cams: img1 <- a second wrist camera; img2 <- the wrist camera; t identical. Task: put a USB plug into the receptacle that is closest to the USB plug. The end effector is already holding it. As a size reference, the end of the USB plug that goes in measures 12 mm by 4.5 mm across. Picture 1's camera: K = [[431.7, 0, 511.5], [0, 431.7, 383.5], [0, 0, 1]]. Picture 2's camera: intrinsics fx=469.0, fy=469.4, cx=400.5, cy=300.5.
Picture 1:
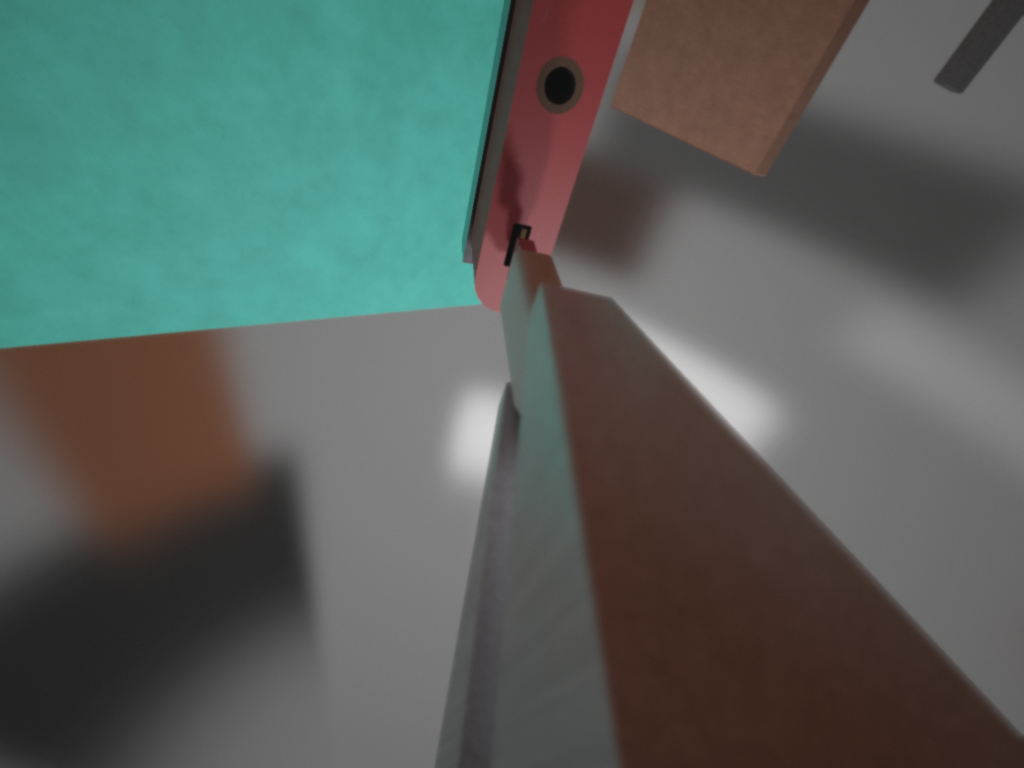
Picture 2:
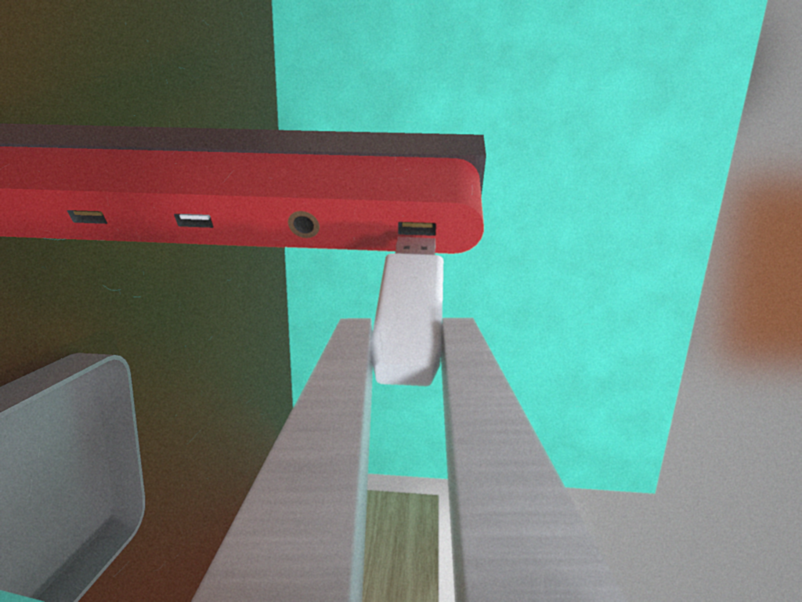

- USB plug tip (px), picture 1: (519, 260)
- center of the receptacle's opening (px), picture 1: (517, 246)
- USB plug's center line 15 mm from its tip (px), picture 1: (526, 289)
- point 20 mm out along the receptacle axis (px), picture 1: (526, 283)
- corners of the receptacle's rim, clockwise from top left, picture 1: (513, 222), (532, 226), (520, 268), (503, 265)
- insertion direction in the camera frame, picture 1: [-0.10, -0.67, 0.73]
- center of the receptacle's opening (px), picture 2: (417, 228)
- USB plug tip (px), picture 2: (416, 243)
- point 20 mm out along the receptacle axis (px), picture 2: (413, 266)
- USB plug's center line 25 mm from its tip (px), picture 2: (411, 295)
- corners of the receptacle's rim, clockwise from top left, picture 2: (397, 221), (436, 222), (436, 236), (397, 234)
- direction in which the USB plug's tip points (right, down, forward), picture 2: [0.08, -0.67, 0.74]
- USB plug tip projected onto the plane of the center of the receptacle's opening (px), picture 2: (417, 229)
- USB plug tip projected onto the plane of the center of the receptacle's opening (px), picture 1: (516, 247)

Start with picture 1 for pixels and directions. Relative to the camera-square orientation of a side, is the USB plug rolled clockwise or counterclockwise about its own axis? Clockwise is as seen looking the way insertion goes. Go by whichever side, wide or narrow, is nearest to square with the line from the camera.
clockwise

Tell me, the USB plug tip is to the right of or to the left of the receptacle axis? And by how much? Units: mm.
0.2 mm left

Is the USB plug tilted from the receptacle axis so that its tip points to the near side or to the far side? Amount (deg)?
0.1° to the far side
